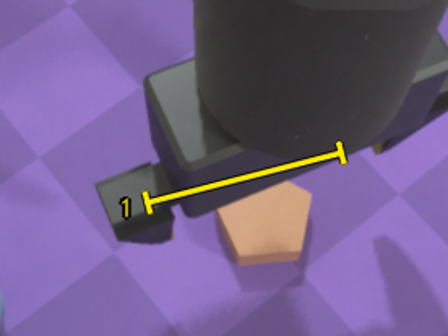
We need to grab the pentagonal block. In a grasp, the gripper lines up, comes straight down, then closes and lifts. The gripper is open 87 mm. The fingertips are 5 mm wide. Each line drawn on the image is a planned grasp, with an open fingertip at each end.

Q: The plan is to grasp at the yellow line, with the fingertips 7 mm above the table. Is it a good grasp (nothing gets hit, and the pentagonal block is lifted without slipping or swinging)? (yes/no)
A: no
